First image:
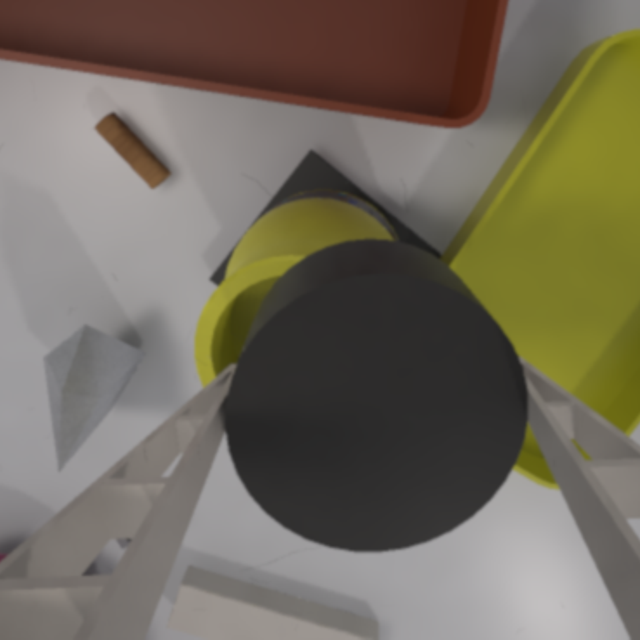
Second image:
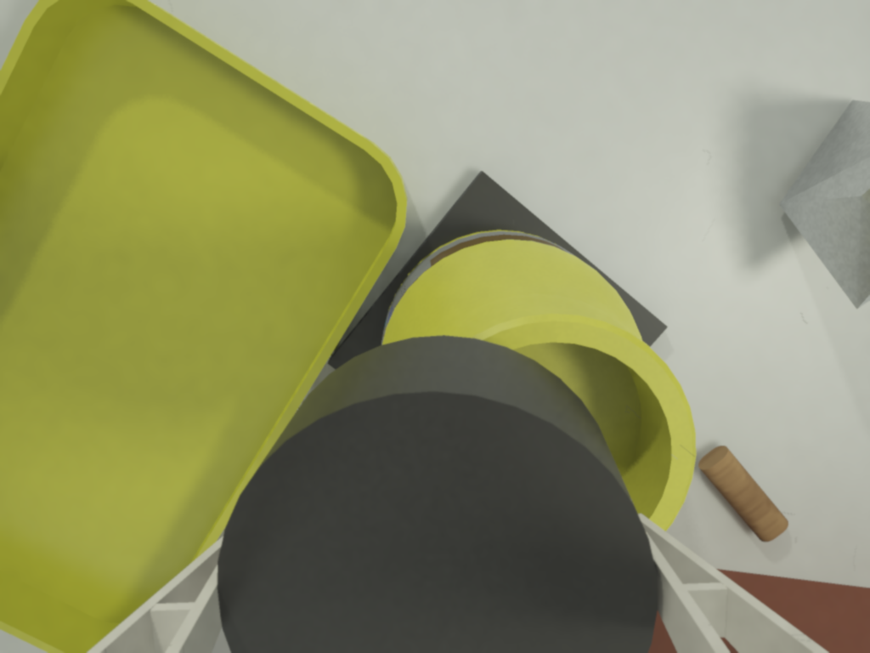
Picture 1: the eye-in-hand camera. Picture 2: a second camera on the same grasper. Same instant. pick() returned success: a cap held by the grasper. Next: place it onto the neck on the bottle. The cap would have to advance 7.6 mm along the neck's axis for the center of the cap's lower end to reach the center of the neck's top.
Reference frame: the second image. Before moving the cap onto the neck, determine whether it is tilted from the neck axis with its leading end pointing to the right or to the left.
Right
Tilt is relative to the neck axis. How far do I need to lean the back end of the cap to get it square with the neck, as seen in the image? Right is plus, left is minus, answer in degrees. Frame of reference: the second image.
5°
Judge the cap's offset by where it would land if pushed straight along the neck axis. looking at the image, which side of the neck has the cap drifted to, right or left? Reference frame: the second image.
left
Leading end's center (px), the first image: x=369, y=354
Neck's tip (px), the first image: x=294, y=355
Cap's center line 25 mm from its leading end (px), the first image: x=378, y=407
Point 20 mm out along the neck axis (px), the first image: x=281, y=394
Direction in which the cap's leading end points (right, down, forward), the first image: [-0.08, -0.19, 0.98]
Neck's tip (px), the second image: x=550, y=461
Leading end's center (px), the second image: x=443, y=501
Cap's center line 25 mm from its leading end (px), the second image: x=435, y=582
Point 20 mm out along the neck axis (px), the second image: x=573, y=512
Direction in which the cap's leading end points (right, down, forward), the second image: [0.05, -0.23, 0.97]
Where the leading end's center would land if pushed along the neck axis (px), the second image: x=441, y=483
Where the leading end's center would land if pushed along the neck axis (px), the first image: x=369, y=341
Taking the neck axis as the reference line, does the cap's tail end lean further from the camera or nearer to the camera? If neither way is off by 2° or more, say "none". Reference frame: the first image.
none
